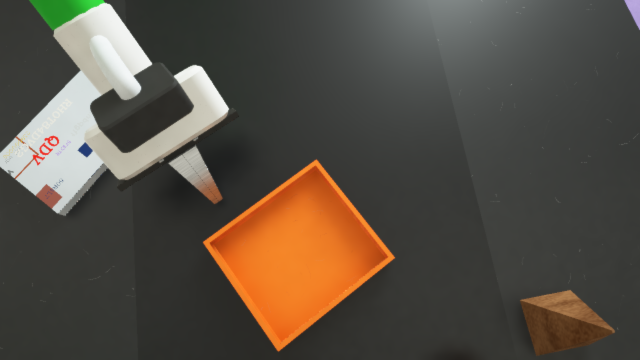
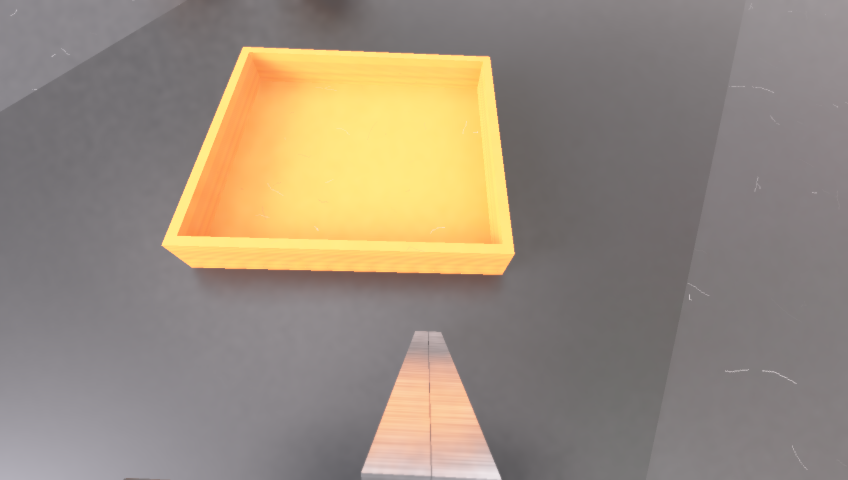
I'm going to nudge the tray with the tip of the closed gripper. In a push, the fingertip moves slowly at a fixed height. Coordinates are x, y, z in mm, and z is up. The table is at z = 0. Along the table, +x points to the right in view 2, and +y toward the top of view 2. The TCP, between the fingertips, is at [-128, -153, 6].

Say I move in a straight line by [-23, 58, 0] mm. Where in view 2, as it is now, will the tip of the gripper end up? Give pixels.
[376, 202]

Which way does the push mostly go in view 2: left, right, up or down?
up

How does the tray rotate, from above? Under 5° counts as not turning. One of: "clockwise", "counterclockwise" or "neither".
neither
